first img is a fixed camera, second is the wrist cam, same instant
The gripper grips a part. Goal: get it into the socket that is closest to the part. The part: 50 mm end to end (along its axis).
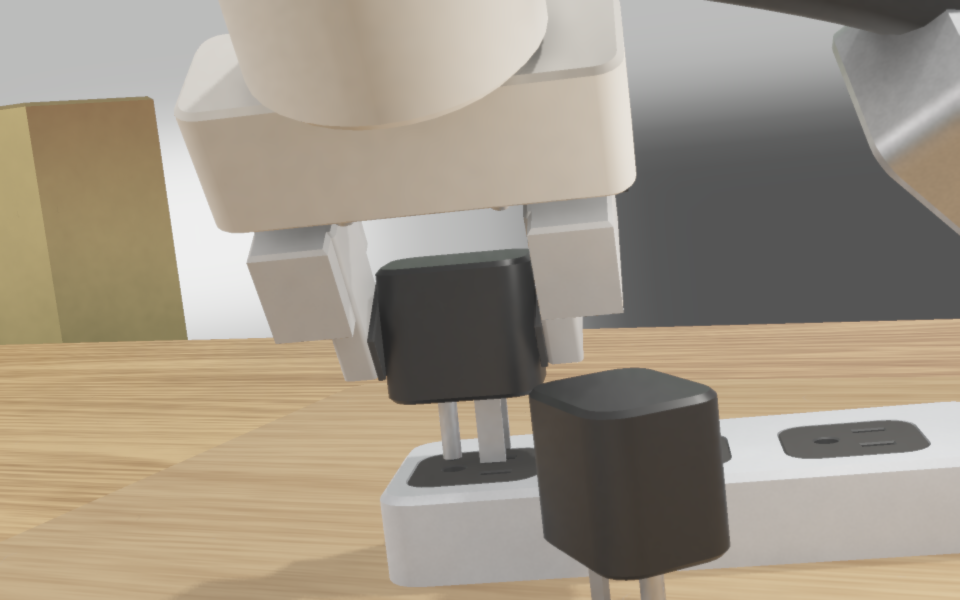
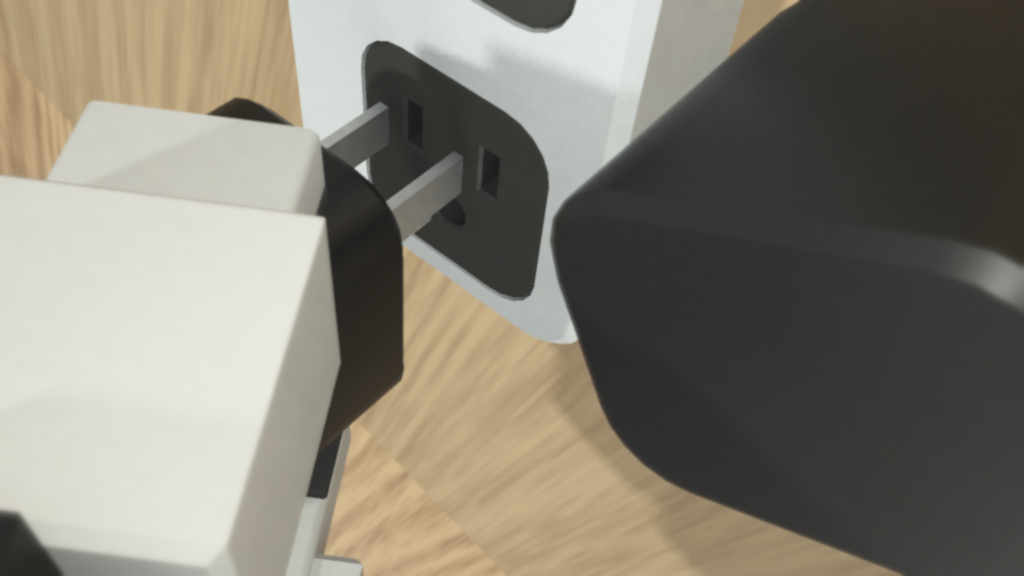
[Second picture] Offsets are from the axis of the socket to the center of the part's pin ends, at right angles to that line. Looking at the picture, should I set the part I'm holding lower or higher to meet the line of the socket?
lower

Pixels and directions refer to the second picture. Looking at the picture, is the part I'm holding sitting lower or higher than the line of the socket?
higher

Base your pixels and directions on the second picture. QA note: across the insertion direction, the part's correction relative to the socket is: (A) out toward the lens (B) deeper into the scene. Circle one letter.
A

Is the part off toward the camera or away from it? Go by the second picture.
away

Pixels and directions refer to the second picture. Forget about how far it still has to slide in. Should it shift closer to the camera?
Yes
